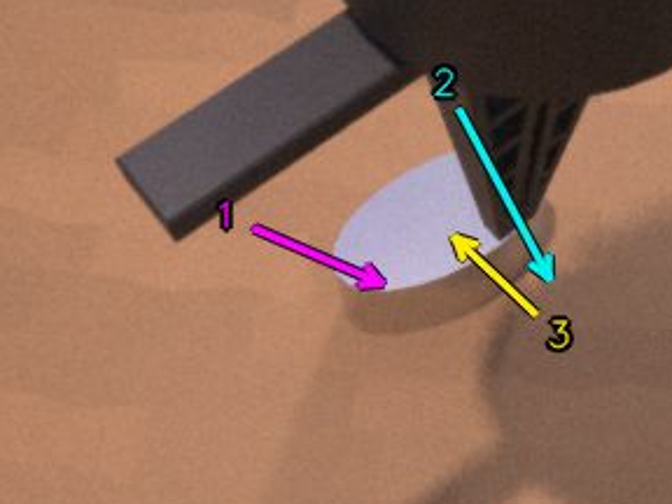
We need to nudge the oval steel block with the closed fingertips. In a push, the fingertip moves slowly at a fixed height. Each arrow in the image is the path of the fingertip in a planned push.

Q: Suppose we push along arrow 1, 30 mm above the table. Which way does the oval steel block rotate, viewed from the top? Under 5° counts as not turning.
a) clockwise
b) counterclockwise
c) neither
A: b
